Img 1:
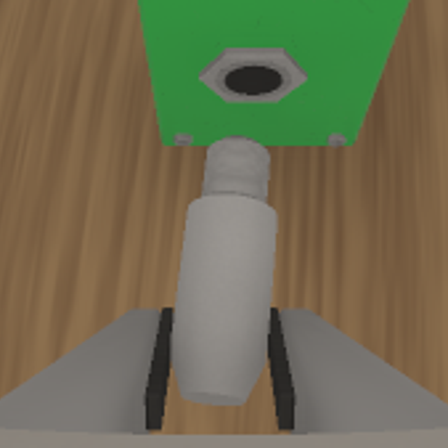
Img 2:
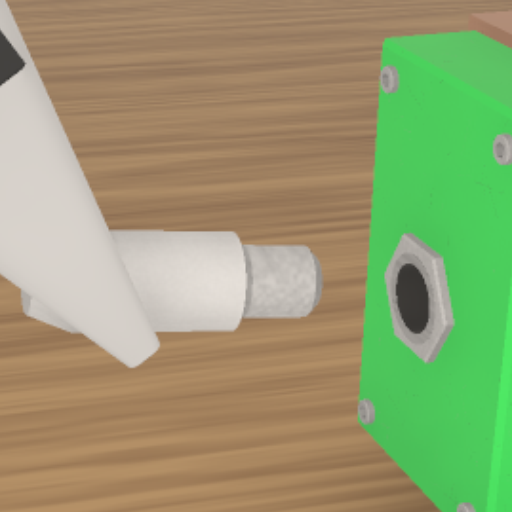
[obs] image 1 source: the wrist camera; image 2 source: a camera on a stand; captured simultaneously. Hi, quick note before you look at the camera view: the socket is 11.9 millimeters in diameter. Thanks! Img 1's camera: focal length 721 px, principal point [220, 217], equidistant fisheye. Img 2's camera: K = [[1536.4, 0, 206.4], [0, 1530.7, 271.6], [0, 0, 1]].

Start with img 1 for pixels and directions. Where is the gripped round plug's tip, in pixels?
[239, 147]

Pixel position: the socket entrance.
[253, 80]

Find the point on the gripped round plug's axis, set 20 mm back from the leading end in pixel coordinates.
[229, 246]

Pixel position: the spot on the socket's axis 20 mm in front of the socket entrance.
[255, 172]

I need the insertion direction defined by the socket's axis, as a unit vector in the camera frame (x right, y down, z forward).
[0.00, -0.94, 0.33]

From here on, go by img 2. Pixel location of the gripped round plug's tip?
[313, 281]

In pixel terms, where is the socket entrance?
[412, 298]

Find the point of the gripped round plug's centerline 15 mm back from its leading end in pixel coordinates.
[225, 281]

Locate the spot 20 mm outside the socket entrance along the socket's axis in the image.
[301, 314]

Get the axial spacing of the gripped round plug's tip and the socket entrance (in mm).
16.7

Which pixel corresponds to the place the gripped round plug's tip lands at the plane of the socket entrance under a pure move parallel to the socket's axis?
[405, 268]

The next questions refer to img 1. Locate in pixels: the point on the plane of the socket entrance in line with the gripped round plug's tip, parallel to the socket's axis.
[238, 70]

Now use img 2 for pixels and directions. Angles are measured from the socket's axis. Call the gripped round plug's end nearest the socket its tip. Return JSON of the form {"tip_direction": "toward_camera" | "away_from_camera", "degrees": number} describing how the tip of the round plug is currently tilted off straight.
{"tip_direction": "toward_camera", "degrees": 3}

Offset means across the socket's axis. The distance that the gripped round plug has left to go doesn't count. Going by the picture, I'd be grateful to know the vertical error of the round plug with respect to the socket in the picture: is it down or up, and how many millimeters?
Up, 5.1 mm

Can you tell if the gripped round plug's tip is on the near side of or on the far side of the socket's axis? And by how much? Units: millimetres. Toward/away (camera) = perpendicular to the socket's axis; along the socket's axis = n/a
0.9 mm to the far side

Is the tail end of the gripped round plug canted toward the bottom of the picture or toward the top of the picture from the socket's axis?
Up

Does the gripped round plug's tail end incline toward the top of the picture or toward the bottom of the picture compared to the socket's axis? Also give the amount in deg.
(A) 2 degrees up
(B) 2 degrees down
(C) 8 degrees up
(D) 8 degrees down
C

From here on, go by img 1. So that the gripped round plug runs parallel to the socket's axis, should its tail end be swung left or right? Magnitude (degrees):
5 degrees right

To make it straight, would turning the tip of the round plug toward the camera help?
Yes

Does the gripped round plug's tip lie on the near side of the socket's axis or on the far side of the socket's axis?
Near side

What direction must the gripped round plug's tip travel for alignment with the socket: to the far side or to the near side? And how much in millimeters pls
4.3 mm to the far side
